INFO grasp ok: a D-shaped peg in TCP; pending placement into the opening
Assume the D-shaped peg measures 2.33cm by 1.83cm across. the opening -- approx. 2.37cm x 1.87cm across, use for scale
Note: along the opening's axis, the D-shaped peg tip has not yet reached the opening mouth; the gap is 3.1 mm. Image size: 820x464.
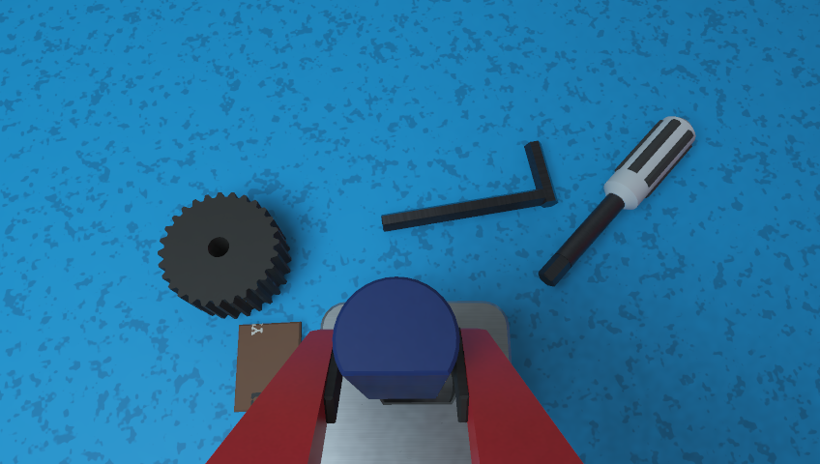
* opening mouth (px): [417, 377]
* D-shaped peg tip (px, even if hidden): [402, 375]
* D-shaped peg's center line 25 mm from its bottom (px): [400, 364]
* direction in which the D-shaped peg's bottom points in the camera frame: [0.00, 0.35, 0.94]
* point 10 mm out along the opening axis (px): [417, 374]
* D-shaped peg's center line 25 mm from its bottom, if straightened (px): [399, 364]
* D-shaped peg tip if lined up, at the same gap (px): [417, 376]
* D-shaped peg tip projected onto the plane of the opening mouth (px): [402, 376]

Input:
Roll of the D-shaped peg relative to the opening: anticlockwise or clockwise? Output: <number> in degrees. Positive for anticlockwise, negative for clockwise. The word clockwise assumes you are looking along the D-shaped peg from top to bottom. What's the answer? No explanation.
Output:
0

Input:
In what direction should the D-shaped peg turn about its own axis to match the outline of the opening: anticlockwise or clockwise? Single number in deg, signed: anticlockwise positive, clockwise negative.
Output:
0

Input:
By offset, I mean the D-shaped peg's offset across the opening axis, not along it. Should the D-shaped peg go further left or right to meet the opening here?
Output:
right

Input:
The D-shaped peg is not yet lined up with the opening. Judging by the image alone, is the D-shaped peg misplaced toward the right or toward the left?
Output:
Toward the left

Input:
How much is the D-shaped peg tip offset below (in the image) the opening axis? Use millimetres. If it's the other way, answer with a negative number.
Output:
-0.5
